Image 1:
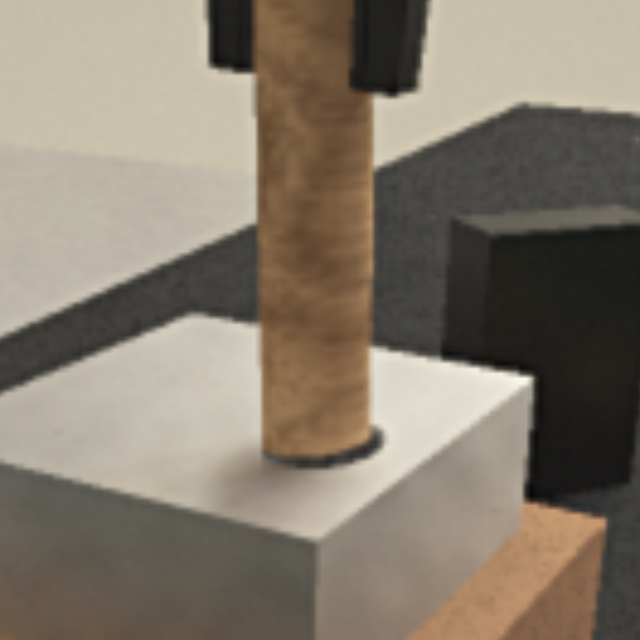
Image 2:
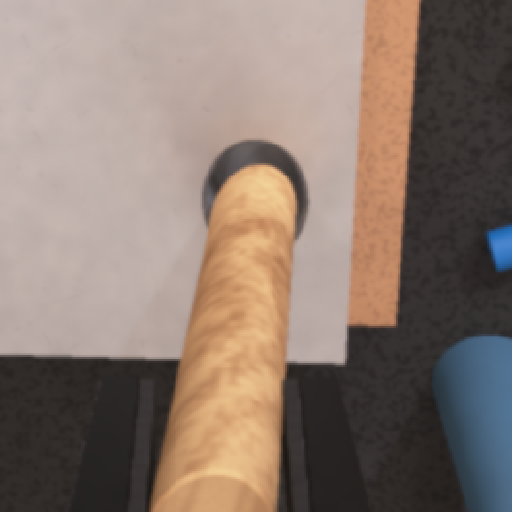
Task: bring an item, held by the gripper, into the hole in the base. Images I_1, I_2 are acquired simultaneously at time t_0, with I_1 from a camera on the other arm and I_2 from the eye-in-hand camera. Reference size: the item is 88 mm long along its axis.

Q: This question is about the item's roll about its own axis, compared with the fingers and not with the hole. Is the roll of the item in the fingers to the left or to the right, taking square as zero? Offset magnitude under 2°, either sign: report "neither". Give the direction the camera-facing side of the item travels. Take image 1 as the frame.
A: left
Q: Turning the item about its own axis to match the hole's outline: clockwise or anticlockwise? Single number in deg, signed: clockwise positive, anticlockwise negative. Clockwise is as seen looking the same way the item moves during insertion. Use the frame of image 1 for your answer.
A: -16
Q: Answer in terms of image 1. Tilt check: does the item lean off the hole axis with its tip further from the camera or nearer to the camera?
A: nearer
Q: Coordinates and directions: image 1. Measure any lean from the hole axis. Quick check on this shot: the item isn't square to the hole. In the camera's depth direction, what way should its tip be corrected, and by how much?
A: Away from the camera, 4°
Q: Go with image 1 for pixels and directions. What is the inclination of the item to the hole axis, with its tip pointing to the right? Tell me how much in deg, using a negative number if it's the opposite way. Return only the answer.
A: 1
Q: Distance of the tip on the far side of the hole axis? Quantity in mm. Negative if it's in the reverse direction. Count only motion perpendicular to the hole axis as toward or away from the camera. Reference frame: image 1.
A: -2
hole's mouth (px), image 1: (324, 441)
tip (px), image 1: (316, 441)
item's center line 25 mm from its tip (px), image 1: (316, 302)
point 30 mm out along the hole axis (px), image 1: (328, 277)
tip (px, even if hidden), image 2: (253, 213)
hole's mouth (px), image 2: (255, 202)
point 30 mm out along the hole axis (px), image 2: (253, 288)
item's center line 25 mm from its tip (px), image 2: (244, 279)
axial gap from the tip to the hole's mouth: 1 mm
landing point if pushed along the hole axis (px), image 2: (253, 212)
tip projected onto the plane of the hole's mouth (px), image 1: (316, 445)
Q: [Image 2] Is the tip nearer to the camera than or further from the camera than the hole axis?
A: further
